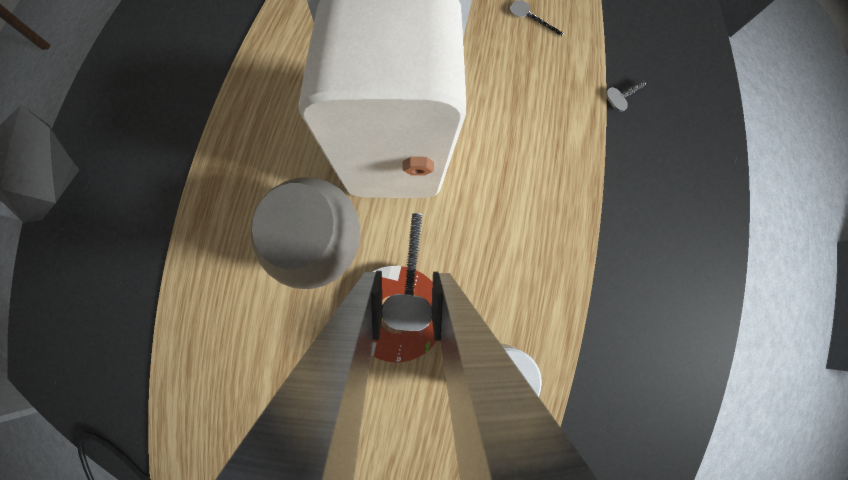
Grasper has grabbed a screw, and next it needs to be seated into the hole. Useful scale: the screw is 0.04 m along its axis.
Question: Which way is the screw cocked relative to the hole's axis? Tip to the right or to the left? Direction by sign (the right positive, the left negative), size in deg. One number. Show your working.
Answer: Tip at (417, 213)
30 mm back along its center line: (408, 301)
If it were straight, that would be at (416, 302)
The difference has a component of 8.4 px to the left
At about 2.98 px/mm, that's 8.4 / 2.98 = 2.8 mm
Its tail end leans asin(2.8 / 30) = 5° that way, so its tip points to the right
=> 5

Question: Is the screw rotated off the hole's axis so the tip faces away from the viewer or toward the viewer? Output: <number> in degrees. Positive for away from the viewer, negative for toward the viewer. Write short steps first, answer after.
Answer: If it were straight, the screw would be seen about 78° from end-on
It's seen about 79° from end-on
Its tail end leans 79 - 78 = 1° away from the viewer, so its tip points toward the viewer
=> -1

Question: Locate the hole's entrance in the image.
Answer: (418, 171)

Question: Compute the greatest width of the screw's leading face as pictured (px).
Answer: 11 px

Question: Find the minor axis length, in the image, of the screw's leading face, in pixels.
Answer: 2 px

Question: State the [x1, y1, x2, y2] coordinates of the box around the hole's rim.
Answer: [411, 169, 424, 173]

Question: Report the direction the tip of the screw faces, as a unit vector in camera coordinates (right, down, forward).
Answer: [0.10, -0.99, 0.12]

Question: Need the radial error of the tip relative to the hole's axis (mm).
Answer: 0.1 mm
